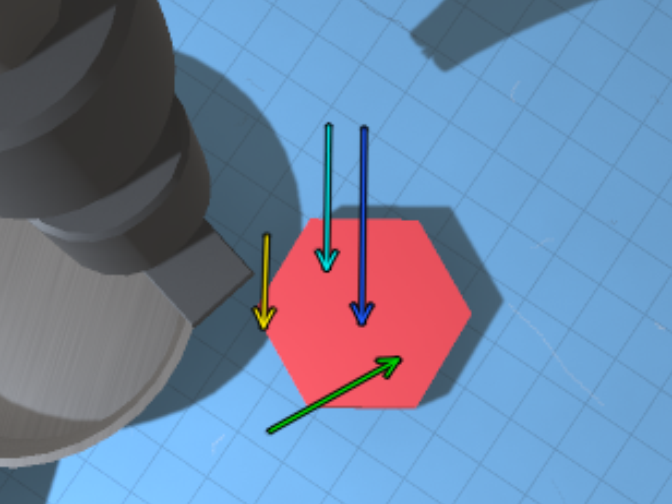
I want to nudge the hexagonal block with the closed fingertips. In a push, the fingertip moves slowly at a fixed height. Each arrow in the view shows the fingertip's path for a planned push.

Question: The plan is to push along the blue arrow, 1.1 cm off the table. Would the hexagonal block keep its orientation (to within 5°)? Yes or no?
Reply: Yes
